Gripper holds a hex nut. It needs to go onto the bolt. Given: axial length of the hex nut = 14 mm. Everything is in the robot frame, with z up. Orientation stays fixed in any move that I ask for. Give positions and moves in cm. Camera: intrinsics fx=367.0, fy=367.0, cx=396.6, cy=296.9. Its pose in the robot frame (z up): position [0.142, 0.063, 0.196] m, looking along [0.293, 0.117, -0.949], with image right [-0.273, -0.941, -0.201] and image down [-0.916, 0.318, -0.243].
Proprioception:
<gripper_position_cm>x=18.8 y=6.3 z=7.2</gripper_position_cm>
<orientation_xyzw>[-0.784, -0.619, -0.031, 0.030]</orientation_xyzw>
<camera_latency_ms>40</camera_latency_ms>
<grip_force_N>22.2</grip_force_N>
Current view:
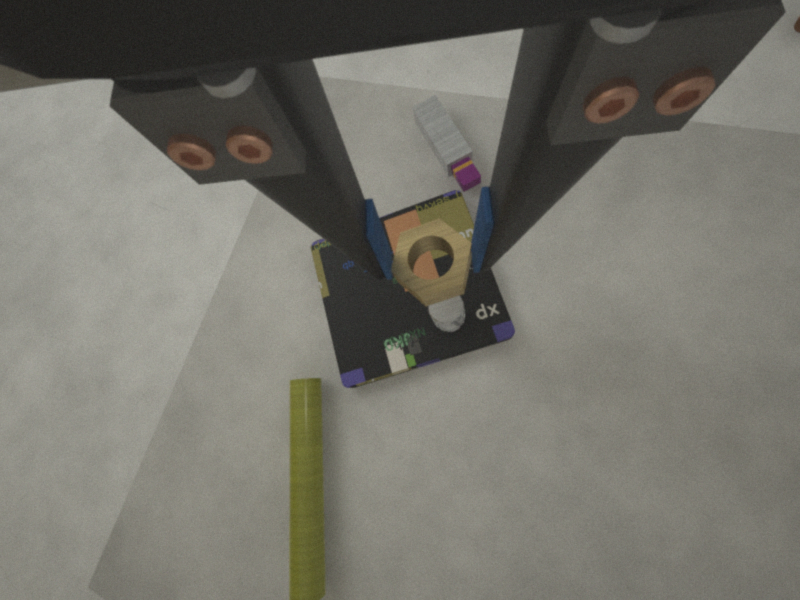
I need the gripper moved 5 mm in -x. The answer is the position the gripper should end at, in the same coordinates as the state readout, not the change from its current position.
x=18.3 y=6.3 z=7.2
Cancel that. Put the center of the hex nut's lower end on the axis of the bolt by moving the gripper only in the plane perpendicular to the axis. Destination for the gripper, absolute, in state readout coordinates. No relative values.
x=17.9 y=6.3 z=7.2
